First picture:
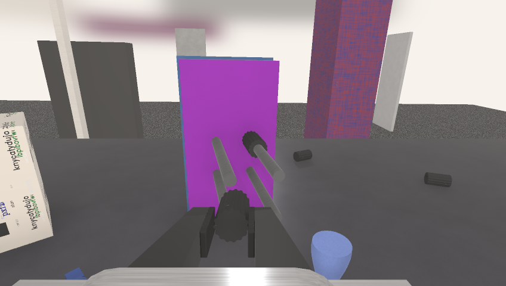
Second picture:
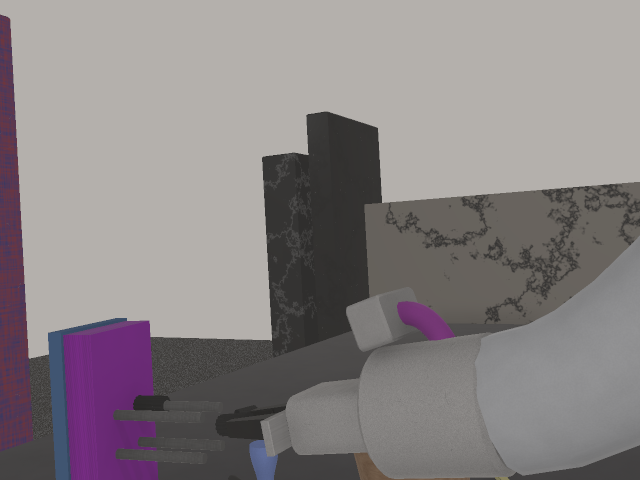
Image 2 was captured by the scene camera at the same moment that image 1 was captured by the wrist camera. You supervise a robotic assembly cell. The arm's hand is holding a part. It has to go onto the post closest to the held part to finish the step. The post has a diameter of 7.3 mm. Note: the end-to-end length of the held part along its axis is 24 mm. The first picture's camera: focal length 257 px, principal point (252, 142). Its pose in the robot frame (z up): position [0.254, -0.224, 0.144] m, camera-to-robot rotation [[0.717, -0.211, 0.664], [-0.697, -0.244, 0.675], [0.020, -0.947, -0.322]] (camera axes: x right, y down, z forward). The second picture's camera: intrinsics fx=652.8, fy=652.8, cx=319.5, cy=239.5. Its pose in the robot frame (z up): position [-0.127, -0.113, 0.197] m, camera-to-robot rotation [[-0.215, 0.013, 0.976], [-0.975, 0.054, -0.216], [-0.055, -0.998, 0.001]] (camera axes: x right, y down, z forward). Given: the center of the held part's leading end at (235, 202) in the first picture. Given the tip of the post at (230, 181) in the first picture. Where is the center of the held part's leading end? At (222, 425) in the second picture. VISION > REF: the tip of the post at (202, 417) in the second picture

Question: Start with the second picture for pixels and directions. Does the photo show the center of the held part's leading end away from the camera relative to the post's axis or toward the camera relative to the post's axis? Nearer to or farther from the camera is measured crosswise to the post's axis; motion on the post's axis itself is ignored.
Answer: away
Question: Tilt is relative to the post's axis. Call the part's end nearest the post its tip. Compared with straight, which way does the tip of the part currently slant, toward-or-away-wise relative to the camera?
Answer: Away from the camera
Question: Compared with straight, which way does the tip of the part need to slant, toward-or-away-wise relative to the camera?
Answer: Toward the camera
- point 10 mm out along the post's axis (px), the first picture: (233, 189)
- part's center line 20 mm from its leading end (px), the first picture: (231, 221)
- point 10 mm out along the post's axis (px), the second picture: (215, 418)
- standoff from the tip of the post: 14.9 mm
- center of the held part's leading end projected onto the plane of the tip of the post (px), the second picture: (203, 424)
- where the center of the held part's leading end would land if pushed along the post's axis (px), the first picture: (230, 188)
